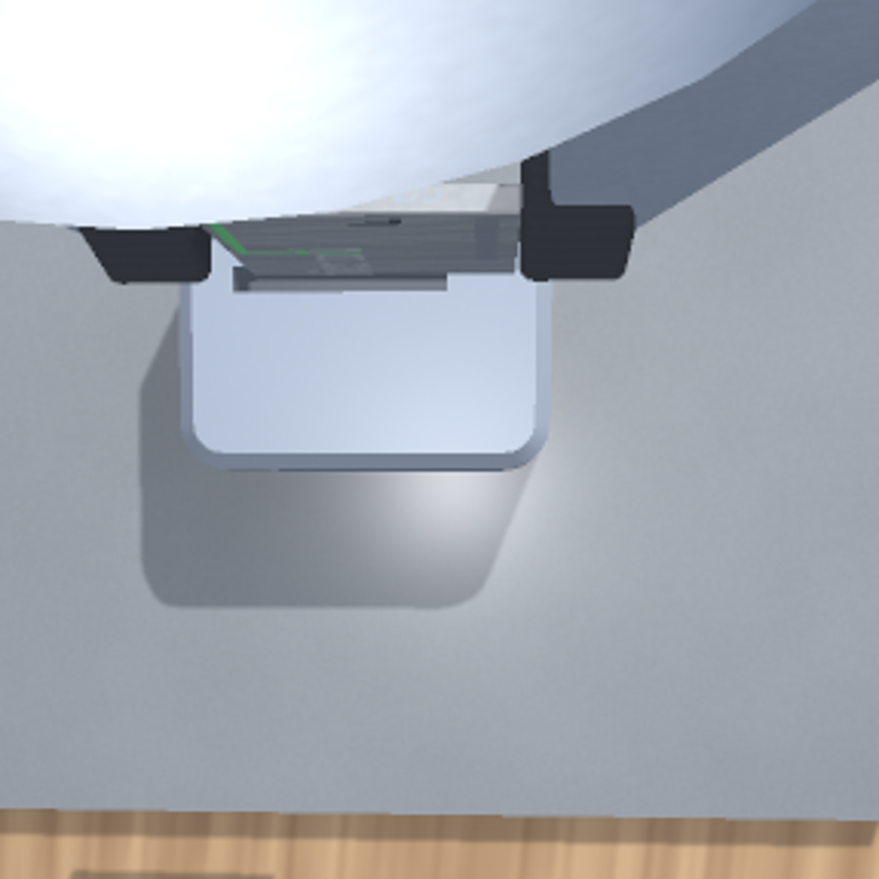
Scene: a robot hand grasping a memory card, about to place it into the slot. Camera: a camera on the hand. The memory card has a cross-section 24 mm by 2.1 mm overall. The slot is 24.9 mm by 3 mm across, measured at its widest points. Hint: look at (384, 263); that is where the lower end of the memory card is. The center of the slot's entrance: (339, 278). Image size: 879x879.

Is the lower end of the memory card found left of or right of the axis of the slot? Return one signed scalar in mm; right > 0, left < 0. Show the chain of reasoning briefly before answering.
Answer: Lower end at (384, 263), slot at (339, 278)
Gap along the axis ≈ 37.9 mm
Pushed straight in, it lands at (405, 310)
Its miss has a component of 65.1 px right
Scale that way ≈ 8.64 px/mm
Offset = 65.1 / 8.64 = 7.5 mm
Final answer: 7.5
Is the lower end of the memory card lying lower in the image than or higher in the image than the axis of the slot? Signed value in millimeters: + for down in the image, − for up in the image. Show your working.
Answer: Lower end at (384, 263), slot at (339, 278)
Gap along the axis ≈ 37.9 mm
Pushed straight in, it lands at (405, 310)
Its miss has a component of 32.2 px down in the image
Scale that way ≈ 8.85 px/mm
Offset = 32.2 / 8.85 = 3.6 mm
Final answer: 3.6
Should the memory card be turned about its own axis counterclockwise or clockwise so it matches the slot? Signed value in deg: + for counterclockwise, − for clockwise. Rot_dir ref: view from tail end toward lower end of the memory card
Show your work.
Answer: Across its lower end, its midline runs from (255, 264) to (515, 262)
Matched to the slot, that would run from (255, 264) to (515, 262)
So it's rolled about 0°
Final answer: 0
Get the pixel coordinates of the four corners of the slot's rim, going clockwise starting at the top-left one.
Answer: (233, 266), (447, 264), (447, 291), (233, 292)
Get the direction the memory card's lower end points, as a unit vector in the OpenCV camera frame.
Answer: [0.07, -0.12, 0.99]
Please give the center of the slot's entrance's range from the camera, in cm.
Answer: 19.1 cm
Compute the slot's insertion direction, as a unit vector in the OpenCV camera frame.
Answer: [0.06, -0.12, 0.99]
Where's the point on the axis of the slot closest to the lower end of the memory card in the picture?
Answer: (302, 223)
